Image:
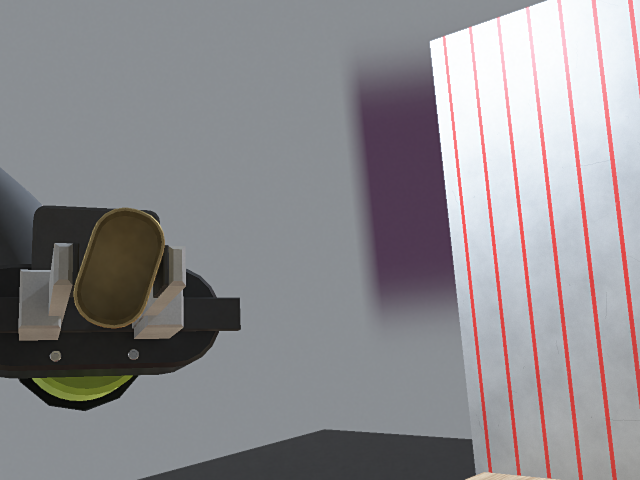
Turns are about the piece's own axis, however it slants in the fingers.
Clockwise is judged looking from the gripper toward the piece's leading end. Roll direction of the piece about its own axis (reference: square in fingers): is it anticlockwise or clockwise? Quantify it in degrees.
16° anticlockwise
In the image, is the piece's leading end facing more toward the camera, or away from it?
Toward
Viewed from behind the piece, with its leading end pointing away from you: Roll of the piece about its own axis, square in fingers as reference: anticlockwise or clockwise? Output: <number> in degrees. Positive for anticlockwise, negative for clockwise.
16
